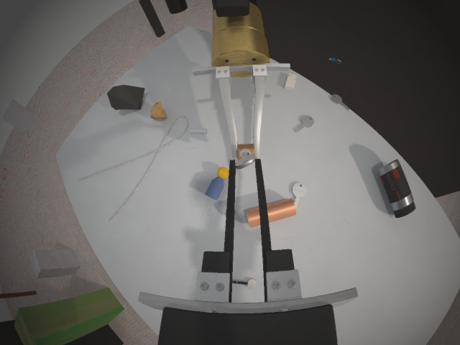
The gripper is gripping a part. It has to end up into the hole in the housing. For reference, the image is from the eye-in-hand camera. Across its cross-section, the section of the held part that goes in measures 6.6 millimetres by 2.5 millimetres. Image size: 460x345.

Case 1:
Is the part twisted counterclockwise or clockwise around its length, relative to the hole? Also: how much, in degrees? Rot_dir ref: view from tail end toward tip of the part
Hard to tell from this view: probably between 6° counterclockwise and 46° counterclockwise. A closer look or another angle would help.

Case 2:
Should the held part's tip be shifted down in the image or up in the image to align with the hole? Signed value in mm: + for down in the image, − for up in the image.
2.6

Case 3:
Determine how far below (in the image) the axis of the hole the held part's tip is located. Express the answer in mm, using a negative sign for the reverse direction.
-2.6

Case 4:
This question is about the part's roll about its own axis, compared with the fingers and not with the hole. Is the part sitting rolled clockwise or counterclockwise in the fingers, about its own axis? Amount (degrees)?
Hard to tell from this view: probably between 11° counterclockwise and 52° counterclockwise. I'd look again from closer, or from another side.

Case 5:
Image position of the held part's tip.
(245, 152)

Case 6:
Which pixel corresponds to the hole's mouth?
(245, 154)

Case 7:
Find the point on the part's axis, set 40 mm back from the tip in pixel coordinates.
(245, 164)

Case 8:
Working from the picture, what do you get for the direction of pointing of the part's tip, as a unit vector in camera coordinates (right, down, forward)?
[0.06, -0.34, 0.94]

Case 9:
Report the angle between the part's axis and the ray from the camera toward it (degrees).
14°

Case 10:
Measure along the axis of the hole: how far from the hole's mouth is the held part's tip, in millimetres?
Can't tell exactly when looking along the axis: about 0 to 18 mm. A side view would settle it.

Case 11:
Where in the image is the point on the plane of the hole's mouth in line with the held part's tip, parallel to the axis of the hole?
(245, 151)

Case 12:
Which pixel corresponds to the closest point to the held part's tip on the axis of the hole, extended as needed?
(245, 155)

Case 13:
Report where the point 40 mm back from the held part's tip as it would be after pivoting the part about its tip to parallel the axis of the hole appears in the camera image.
(245, 164)
